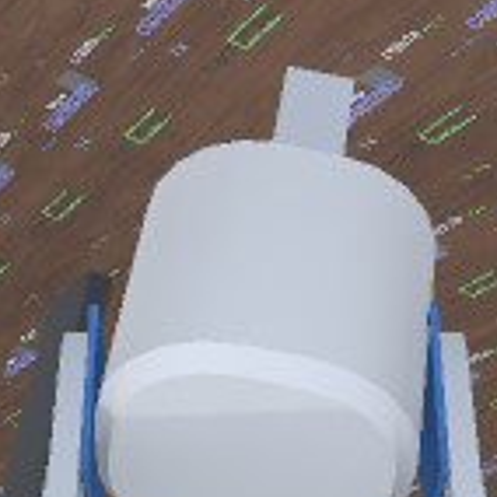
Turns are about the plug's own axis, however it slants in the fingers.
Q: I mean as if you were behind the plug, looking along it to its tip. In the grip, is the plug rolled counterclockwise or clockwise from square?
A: Clockwise
